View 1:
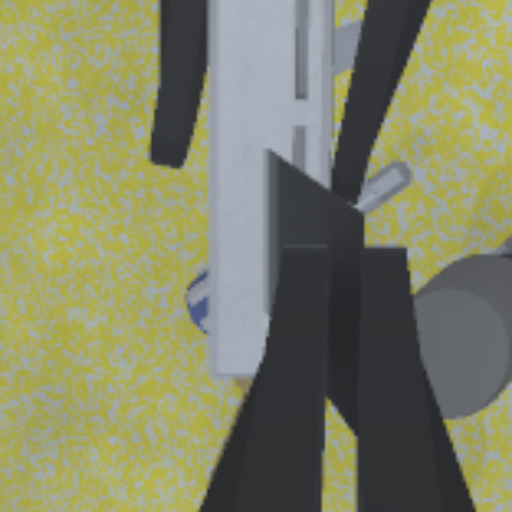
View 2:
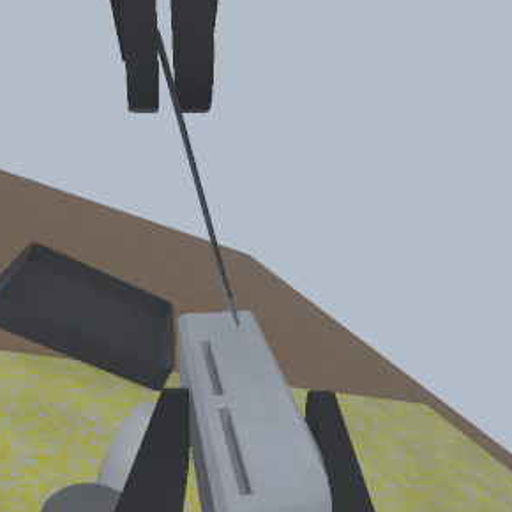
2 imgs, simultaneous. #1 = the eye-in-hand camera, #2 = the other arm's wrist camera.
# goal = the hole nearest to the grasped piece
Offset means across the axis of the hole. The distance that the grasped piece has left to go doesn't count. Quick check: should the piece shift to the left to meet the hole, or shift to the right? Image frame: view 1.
It should shift to the right.

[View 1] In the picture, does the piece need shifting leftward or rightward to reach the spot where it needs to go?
It needs shifting rightward.

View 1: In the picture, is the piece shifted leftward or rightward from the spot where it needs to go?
It's shifted leftward.

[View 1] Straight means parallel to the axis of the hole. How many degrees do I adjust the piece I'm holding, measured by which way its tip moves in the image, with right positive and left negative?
13°

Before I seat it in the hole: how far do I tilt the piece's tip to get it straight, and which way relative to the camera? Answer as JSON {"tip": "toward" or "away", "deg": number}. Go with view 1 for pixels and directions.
{"tip": "toward", "deg": 10}
